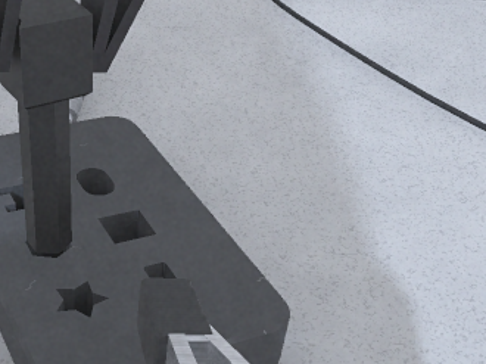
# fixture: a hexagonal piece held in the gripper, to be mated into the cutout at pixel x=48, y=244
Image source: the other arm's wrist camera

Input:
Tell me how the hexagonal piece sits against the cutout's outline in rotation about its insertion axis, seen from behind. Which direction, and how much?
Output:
Counterclockwise, 7 degrees
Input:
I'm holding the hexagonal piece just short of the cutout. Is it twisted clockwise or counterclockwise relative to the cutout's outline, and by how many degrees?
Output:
Counterclockwise, 7 degrees.
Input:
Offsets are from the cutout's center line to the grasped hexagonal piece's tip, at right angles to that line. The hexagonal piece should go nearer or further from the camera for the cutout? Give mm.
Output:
Further, 14 mm.
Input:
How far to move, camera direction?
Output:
14 mm away from the camera.
